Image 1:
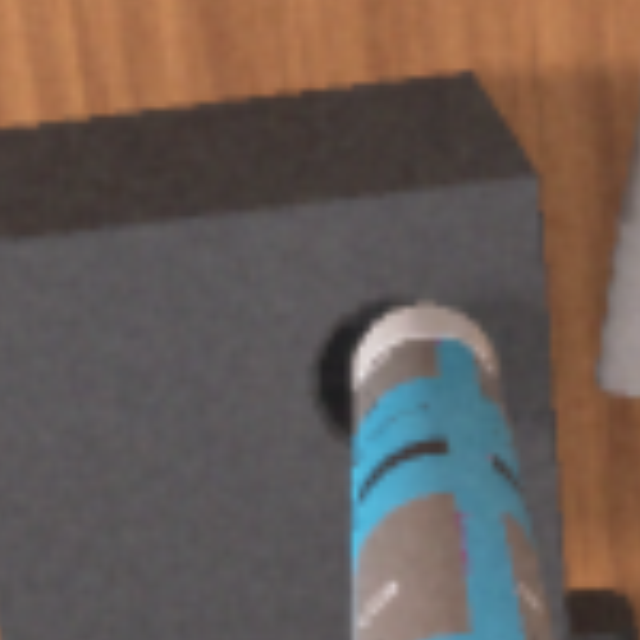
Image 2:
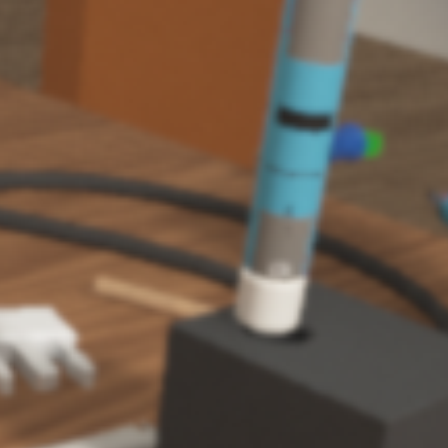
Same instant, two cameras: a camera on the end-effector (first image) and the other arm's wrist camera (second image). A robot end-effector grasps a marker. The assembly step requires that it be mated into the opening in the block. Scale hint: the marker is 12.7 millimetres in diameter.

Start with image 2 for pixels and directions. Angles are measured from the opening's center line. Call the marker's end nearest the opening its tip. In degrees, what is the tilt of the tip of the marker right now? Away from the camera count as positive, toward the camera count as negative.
+6°
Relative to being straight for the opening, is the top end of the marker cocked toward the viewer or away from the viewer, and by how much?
Toward the viewer, 6°
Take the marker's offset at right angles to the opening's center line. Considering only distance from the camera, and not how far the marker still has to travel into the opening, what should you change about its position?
Move it closer to the camera
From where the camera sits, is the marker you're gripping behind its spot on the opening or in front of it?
Behind
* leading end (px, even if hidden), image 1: (424, 372)
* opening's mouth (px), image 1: (394, 379)
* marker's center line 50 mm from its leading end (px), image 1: (443, 556)
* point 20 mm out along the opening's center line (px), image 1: (418, 455)
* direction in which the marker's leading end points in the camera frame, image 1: [0.01, -0.39, 0.92]
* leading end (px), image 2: (265, 320)
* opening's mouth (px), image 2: (277, 328)
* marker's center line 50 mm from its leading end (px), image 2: (307, 80)
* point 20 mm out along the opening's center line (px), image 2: (291, 235)
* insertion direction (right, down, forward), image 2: [-0.15, 0.87, 0.47]
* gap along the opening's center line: 1.1 mm
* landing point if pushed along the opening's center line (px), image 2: (264, 325)
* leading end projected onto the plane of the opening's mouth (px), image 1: (423, 368)
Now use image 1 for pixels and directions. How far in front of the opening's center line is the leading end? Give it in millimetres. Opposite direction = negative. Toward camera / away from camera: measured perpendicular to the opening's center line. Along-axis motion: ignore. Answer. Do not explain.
0.1
